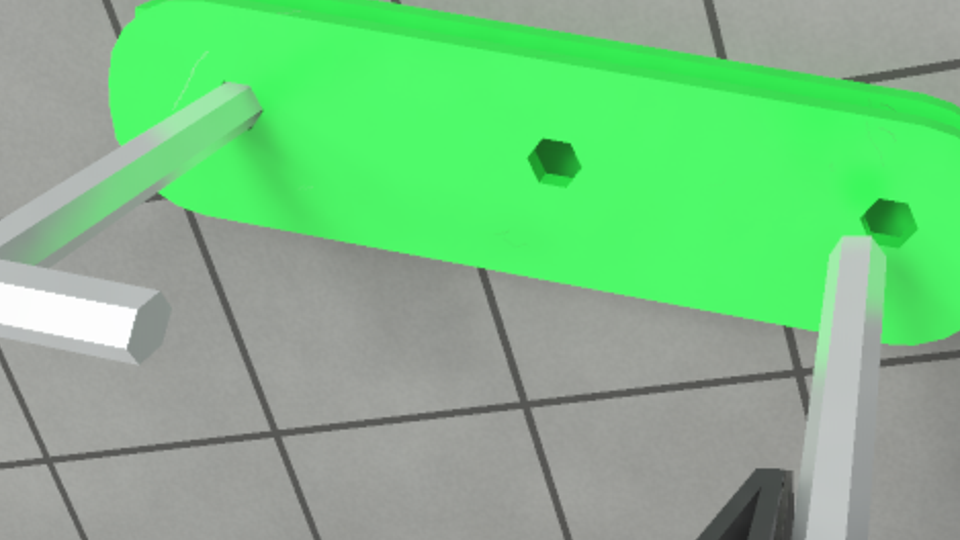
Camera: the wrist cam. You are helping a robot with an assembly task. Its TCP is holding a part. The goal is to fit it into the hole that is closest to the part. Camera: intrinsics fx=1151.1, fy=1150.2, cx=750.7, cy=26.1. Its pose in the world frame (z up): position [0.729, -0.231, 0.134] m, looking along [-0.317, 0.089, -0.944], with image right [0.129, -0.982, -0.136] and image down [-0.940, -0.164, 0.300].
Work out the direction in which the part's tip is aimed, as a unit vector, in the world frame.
[0.17, 0.01, -0.98]
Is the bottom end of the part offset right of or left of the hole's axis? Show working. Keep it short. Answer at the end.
Tip at [858, 254], hole at [888, 223]
Gap along the axis ≈ 8.4 mm
Pushed straight in, it lands at [861, 219]
Its miss has a component of 27.6 px left
Scale that way ≈ 8.55 px/mm
Offset = 27.6 / 8.55 = 3.2 mm
Final answer: Left
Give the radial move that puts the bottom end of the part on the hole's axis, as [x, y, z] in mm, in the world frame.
[0.1, -3.2, 0.0]
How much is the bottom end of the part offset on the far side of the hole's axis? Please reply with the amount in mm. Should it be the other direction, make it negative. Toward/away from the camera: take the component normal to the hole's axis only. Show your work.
Tip at [858, 254], hole at [888, 223]
Gap along the axis ≈ 8.4 mm
Pushed straight in, it lands at [861, 219]
Its miss has a component of 1.5 px closer to the camera
Scale that way ≈ 7.65 px/mm
Offset = 1.5 / 7.65 = 0.2 mm
Final answer: -0.2
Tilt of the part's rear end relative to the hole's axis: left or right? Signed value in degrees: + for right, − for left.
0
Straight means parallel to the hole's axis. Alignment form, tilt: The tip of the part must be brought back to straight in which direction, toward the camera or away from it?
The tip must be brought back 10° away from the camera.
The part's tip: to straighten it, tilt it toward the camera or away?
Away, by 10°.
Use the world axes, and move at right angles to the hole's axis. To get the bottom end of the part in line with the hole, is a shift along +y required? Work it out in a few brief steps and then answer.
Move right ≈ 3.2 mm, along [0.10, -1.00, 0.00]
Move farther from the camera ≈ 0.2 mm, along [-1.00, -0.10, 0.00]
y: 3.2 × -1.0 + 0.2 × -0.1 = -3.2 mm
Final answer: No
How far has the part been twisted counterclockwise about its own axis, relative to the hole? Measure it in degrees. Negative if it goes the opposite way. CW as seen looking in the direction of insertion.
10
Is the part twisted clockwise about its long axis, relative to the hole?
No
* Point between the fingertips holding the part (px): [915, 505]
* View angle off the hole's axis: 27°
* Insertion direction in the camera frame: [0.14, -0.30, 0.94]
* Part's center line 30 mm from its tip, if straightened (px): [841, 422]
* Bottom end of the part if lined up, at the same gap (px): [887, 258]
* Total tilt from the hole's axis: 10°
